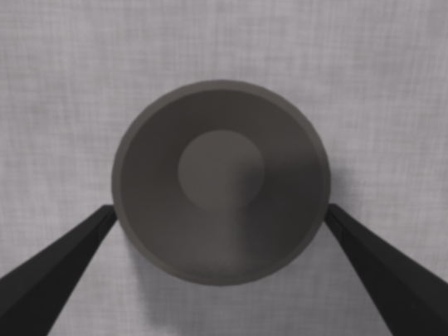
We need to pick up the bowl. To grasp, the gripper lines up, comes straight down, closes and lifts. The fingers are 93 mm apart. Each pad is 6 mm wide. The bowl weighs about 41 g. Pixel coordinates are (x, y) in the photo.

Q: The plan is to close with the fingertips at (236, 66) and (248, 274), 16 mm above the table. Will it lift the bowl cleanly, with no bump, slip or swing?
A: Yes.
